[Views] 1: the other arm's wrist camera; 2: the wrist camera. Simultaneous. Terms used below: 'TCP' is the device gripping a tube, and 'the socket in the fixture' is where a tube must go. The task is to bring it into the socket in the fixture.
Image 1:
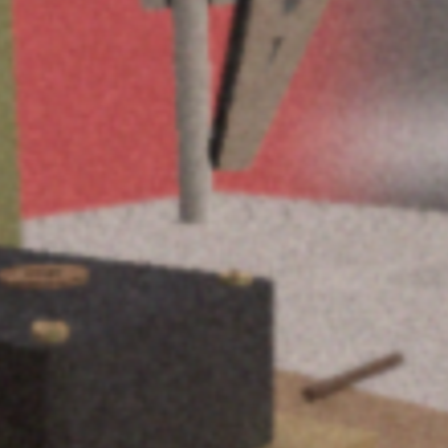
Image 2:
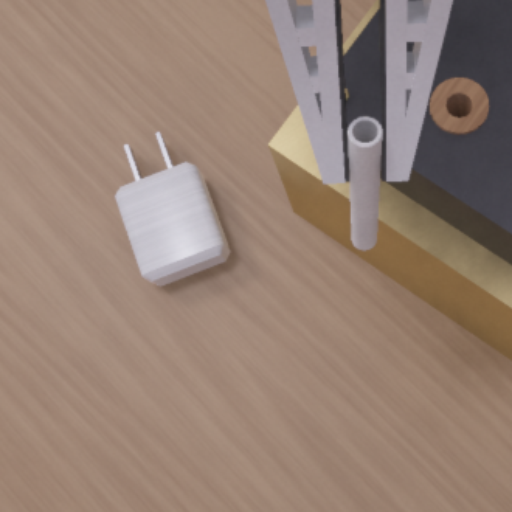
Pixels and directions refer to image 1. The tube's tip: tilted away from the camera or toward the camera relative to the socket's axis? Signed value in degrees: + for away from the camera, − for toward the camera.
+7
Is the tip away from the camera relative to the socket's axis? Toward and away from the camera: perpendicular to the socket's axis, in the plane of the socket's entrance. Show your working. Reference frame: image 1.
Image 1: tip at (196, 220), socket at (42, 272)
Image 2: tip at (364, 238), socket at (459, 104)
Let g be the gap along the axis, d the offset away from image 1's camera, and s the offset to the right in image 1
s ≈ 26.9 mm
In image 1 it looks 8.7 mm out along the axis: 0.98 g + 0.19 d - 0.01 s = 8.7
In image 2 it looks -36.0 mm out along the axis: 0.39 g - 0.86 d - 0.32 s = -36.0
Solving: g = 2.7 mm, d = 33.1 mm
Final answer: yes
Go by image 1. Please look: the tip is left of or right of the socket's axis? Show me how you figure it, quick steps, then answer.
Tip at (196, 220), socket at (42, 272)
Gap along the axis ≈ 2.8 mm
Pushed straight in, it lands at (196, 234)
Its miss has a component of 154.0 px right
Scale that way ≈ 5.72 px/mm
Offset = 154.0 / 5.72 = 26.9 mm
Final answer: right
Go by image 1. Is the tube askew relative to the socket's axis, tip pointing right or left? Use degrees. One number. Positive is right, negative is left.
+1
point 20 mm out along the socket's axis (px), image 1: (37, 151)
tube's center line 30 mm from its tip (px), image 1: (191, 60)
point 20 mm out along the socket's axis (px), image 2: (468, 70)
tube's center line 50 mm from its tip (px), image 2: (365, 142)
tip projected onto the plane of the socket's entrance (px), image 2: (364, 240)
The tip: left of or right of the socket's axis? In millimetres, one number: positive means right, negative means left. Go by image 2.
-18.1
